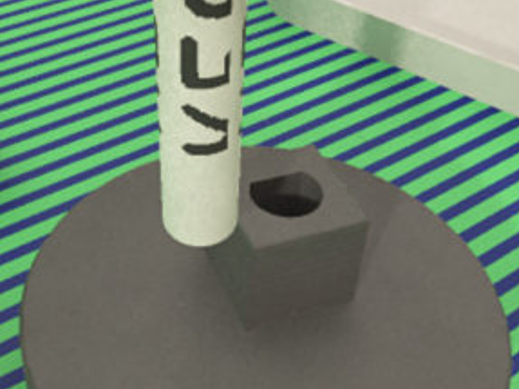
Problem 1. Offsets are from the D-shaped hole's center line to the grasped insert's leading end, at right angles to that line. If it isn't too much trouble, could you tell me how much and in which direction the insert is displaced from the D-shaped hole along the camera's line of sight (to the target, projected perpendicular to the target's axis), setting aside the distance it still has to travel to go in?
19.4 mm toward the camera
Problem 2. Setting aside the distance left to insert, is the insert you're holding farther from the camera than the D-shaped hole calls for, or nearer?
Nearer
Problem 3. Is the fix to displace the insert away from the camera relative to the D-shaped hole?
Yes
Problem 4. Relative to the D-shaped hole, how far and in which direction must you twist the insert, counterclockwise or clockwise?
Twist it 20° counterclockwise.
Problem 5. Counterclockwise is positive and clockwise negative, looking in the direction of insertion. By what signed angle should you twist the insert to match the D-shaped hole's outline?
+20°
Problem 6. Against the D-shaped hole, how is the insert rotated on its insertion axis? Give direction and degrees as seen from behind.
Clockwise 20°
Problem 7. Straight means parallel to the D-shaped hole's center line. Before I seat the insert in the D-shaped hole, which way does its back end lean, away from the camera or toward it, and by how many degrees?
Toward the camera, by 6 degrees.
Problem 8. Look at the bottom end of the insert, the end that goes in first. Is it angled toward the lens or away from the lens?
away
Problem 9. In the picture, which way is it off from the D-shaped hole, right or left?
left
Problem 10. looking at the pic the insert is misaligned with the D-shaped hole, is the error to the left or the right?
to the left
